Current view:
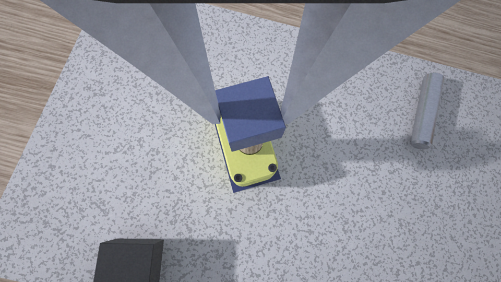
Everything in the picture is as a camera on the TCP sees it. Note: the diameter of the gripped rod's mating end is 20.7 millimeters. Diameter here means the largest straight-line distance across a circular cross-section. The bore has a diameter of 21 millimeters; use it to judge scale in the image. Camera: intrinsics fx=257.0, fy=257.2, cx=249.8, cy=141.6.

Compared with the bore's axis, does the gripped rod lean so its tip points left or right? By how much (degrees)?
0°
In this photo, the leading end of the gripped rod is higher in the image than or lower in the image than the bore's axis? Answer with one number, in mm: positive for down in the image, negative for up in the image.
0.1
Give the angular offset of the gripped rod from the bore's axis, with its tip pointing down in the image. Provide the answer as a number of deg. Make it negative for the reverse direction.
1
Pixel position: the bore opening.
(249, 141)
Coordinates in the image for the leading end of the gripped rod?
(249, 140)
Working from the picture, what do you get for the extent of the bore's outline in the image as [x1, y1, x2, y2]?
[236, 129, 262, 154]
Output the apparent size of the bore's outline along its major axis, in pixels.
27 px
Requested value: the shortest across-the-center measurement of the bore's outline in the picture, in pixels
26 px
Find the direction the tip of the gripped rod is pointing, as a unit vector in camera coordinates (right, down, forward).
[0.00, 0.24, 0.97]
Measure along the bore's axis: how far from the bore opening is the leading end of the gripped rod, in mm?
Hard to tell from nearly end-on: about 0 to 17 mm. A side view would help.
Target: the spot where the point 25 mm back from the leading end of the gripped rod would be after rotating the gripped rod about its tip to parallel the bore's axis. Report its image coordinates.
(249, 131)
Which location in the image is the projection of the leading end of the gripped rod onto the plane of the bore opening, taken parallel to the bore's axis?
(249, 141)
